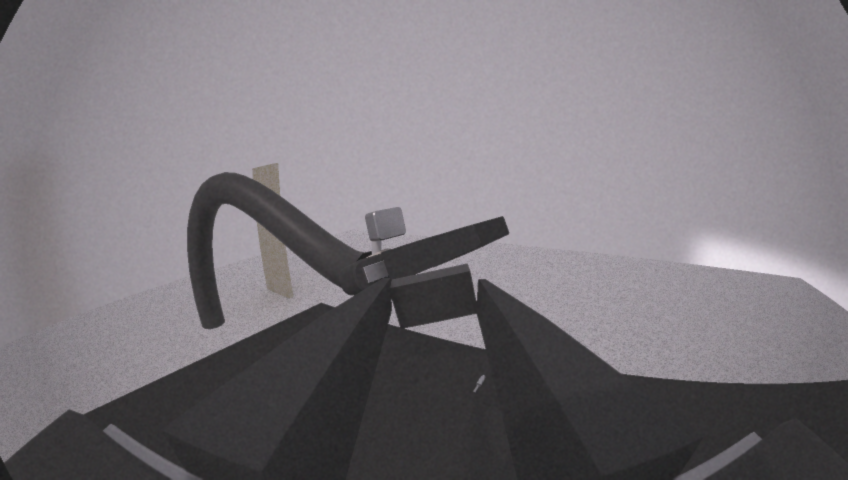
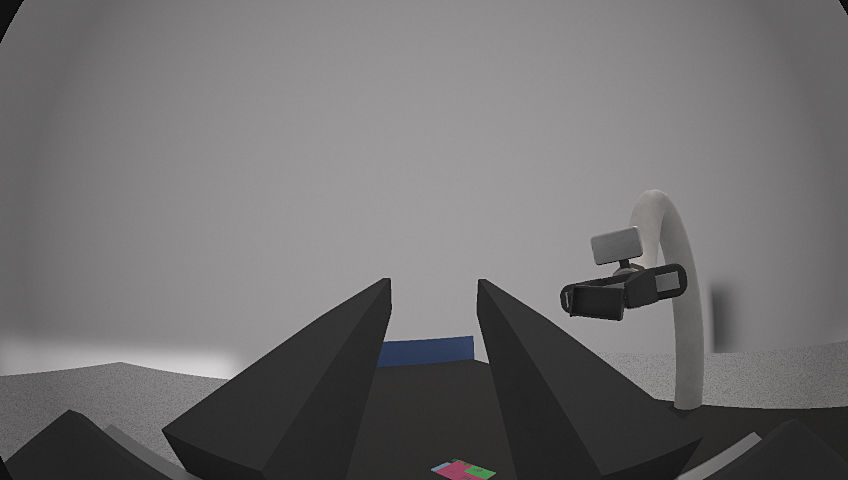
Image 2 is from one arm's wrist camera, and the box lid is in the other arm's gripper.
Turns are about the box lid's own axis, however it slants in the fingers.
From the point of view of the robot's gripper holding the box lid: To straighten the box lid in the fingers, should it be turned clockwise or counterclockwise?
clockwise
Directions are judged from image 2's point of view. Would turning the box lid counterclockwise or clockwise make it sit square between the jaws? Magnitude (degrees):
counterclockwise, 13°
